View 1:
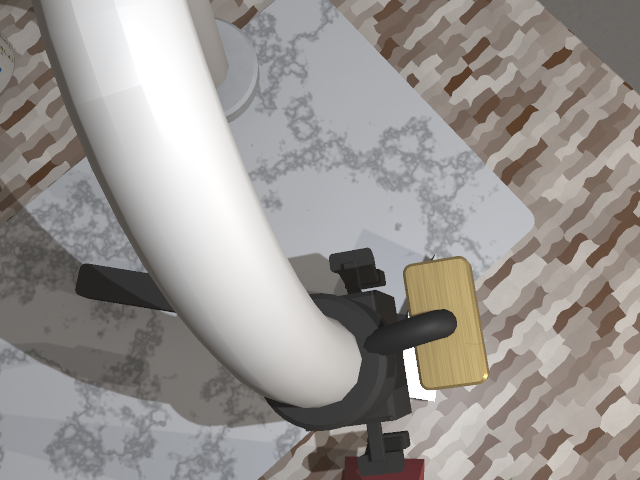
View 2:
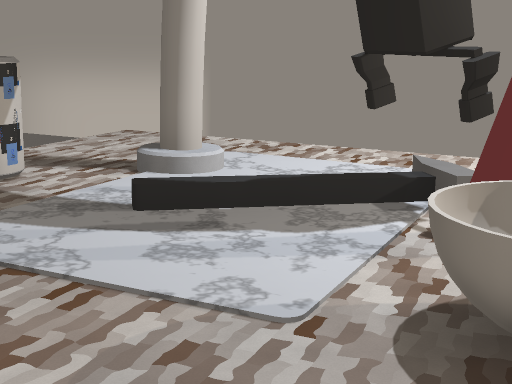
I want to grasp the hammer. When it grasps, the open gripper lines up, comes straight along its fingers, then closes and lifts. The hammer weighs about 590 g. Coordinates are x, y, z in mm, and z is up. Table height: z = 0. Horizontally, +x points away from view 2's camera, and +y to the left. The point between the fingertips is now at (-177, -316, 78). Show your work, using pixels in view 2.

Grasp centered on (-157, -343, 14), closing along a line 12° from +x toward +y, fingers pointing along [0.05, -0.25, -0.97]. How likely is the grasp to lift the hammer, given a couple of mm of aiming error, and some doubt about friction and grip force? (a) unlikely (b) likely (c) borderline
Open fingertips: (422, 174) and (475, 197)
Their height above the table: 14 mm
Way in: a finger hits the hammer at (417, 159).
Answer: a
